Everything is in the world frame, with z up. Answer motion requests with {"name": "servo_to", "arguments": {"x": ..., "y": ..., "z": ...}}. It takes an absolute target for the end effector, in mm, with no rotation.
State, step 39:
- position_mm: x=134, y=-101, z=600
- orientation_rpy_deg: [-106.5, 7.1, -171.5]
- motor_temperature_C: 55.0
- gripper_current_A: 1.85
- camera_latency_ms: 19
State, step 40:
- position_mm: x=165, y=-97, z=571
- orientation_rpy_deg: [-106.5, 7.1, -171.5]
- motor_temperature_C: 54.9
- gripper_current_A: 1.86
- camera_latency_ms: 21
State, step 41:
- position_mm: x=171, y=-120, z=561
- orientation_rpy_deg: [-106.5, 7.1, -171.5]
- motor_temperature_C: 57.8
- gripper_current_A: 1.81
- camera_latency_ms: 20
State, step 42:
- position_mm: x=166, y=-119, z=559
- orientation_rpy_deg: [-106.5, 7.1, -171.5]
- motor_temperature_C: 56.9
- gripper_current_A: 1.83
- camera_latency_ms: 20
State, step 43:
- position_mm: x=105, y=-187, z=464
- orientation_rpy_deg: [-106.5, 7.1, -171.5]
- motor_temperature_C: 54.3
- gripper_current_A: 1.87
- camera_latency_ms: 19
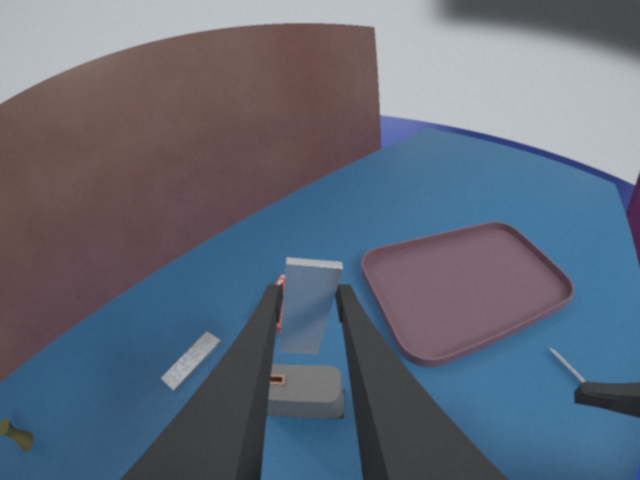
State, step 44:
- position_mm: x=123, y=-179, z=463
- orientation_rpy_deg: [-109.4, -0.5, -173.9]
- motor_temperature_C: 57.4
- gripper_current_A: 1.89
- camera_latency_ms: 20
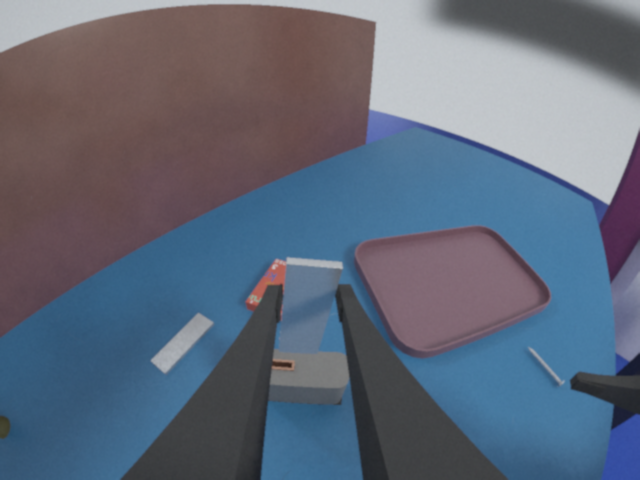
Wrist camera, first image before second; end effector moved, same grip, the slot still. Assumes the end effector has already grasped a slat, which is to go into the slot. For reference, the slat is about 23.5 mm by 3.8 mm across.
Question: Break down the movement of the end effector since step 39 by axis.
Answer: x=-11, y=-78, z=-137

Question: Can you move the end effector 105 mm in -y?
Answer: {"name": "servo_to", "arguments": {"x": 123, "y": -284, "z": 463}}
